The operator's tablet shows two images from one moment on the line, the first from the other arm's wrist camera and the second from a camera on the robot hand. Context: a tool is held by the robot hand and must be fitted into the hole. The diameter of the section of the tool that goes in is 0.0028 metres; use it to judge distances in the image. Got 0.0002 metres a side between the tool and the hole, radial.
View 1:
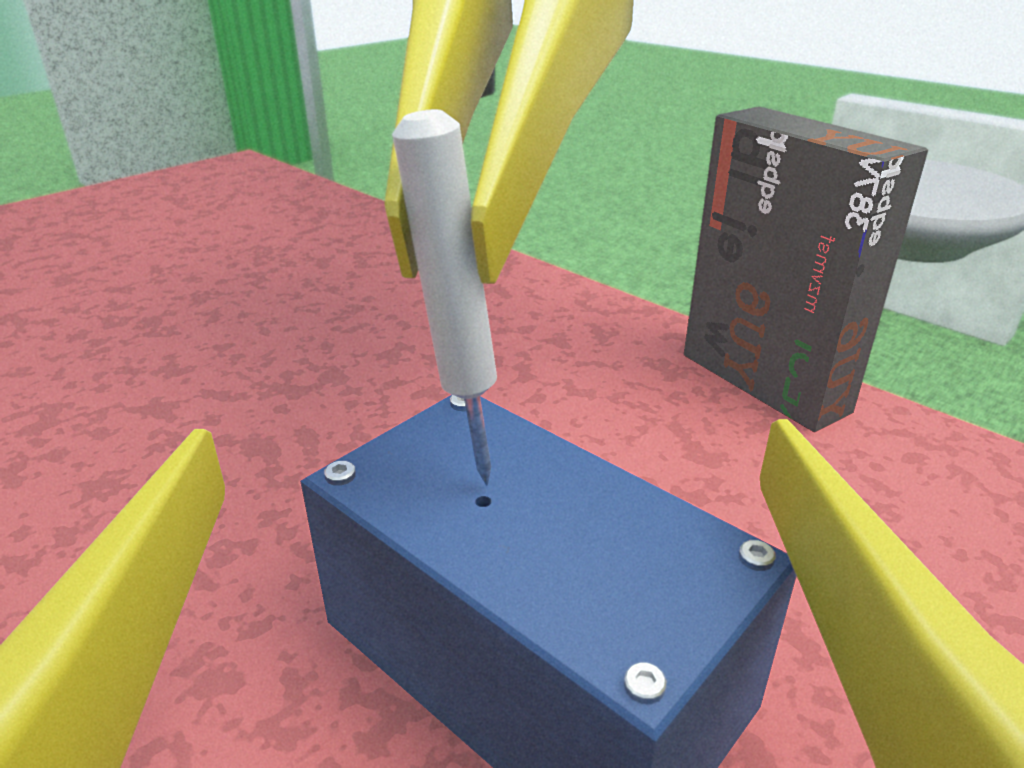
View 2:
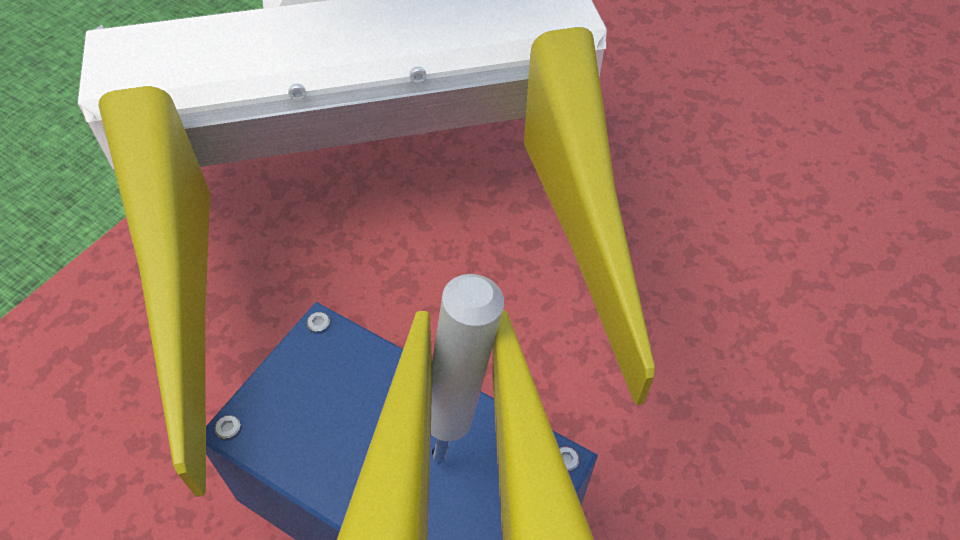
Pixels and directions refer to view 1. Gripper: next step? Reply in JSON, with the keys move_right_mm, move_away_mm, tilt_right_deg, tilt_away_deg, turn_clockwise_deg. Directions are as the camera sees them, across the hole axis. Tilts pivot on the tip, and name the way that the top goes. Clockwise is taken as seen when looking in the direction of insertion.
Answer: {"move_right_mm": -0.7, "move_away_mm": -3.2, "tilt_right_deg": 6, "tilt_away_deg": -2, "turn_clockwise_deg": 0}
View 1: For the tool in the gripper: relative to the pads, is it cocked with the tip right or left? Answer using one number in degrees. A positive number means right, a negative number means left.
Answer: +7
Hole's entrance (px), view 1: (483, 501)
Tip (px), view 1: (486, 485)
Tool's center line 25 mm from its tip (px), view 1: (467, 369)
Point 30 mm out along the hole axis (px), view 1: (479, 360)
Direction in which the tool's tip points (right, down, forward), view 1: [0.12, 0.85, 0.52]
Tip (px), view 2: (438, 464)
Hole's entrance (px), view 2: (438, 452)
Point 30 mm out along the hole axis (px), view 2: (433, 389)
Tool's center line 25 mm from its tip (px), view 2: (448, 413)
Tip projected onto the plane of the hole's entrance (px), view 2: (438, 466)
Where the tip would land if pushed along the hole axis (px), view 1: (487, 489)
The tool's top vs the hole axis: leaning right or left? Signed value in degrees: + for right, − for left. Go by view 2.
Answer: +7
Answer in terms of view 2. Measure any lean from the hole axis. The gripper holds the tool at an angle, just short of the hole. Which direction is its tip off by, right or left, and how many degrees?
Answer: Left, 7 degrees
